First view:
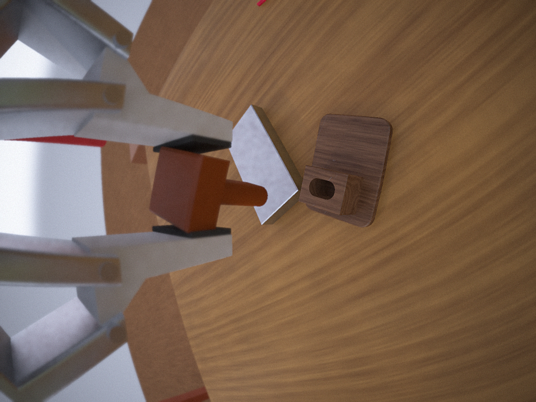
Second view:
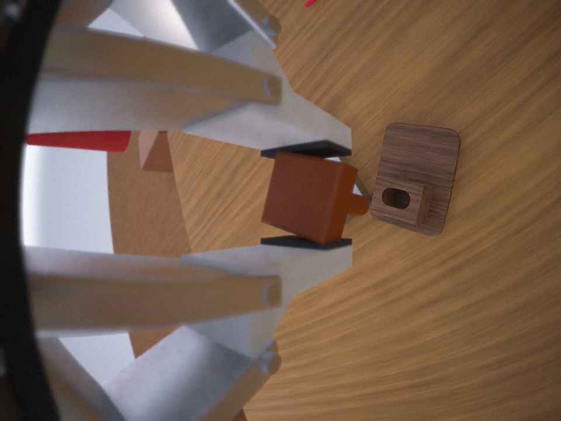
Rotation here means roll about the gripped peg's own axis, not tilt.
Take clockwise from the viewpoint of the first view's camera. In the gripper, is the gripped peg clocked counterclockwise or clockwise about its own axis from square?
Clockwise
